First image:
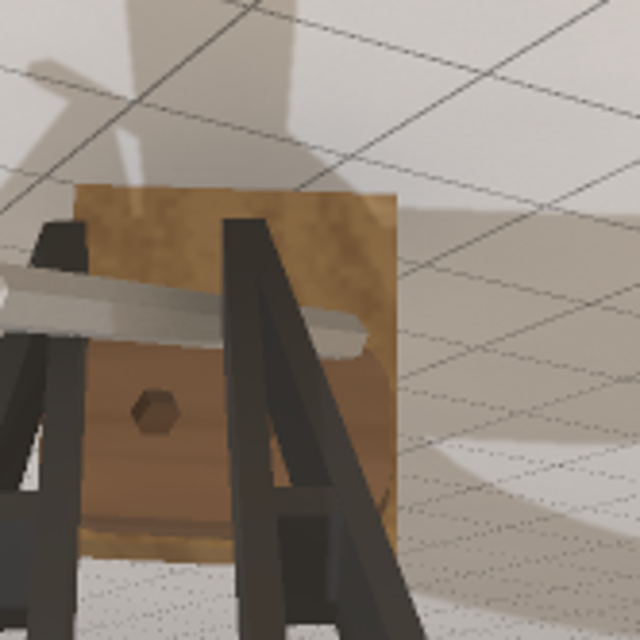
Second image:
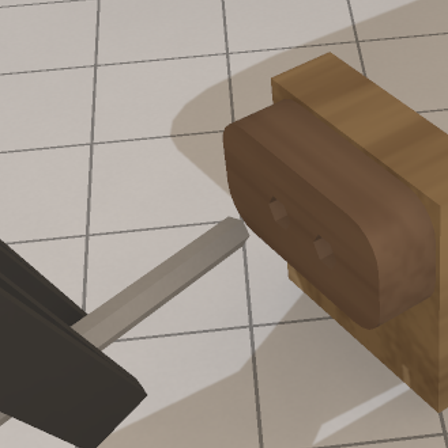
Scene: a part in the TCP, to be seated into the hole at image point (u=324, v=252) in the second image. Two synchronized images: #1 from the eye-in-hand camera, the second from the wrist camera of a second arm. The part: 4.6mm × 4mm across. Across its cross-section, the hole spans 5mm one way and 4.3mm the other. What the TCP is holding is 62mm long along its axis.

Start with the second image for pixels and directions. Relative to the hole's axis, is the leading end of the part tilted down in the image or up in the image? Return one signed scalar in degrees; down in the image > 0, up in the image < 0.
-7
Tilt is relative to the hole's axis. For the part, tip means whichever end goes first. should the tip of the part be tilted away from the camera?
no
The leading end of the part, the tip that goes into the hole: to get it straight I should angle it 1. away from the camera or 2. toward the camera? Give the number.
2
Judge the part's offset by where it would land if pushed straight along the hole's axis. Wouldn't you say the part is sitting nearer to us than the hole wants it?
No
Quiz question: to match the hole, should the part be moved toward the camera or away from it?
Toward it
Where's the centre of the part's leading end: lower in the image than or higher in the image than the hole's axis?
higher
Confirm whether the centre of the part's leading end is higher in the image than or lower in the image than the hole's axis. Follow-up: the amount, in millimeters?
8 mm higher
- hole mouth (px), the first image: (155, 412)
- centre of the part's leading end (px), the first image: (347, 336)
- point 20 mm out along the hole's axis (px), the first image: (132, 354)
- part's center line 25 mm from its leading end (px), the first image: (230, 323)
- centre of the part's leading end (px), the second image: (236, 230)
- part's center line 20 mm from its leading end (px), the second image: (150, 292)
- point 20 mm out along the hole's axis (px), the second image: (190, 322)
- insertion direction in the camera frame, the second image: [0.79, -0.41, 0.45]
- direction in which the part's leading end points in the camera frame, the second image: [0.47, -0.39, 0.79]
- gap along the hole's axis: 2 mm
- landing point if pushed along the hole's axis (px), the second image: (248, 224)
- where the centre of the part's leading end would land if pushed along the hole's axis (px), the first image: (347, 342)
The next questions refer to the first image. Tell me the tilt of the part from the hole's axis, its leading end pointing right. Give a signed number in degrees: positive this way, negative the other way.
26
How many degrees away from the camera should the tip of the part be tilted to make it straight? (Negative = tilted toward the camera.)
-8°
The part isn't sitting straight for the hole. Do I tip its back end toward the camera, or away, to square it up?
Away
